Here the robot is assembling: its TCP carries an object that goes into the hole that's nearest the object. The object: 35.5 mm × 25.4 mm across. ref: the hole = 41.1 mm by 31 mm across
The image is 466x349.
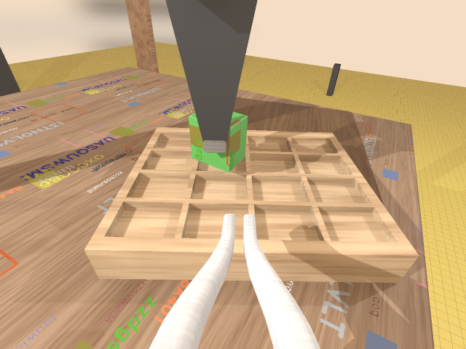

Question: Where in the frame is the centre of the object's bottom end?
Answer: (218, 158)

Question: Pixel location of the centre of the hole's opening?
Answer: (222, 161)

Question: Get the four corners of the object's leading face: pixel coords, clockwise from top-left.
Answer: (193, 158), (210, 146), (243, 157), (228, 172)

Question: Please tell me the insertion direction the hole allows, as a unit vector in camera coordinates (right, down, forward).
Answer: [-0.04, 0.81, 0.58]

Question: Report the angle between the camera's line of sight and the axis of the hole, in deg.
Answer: 57

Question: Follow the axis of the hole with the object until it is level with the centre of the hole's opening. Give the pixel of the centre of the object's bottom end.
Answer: (218, 167)

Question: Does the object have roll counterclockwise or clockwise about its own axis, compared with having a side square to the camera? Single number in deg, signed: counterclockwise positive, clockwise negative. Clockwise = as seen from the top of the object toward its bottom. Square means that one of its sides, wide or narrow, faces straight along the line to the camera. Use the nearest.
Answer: -33

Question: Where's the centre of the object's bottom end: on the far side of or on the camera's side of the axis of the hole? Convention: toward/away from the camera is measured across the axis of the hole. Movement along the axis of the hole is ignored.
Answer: Camera's side

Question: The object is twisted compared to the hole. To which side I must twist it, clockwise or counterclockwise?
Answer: Counterclockwise

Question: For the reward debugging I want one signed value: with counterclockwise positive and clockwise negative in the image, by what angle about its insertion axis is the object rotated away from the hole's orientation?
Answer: -30°

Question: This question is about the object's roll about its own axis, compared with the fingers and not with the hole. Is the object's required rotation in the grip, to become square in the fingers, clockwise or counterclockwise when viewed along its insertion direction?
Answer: Counterclockwise

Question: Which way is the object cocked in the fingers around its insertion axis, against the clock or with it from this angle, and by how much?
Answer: With the clock, 30°

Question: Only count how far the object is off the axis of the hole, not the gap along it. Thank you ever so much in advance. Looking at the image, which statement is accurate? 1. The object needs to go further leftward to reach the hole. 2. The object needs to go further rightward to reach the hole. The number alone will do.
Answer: 2
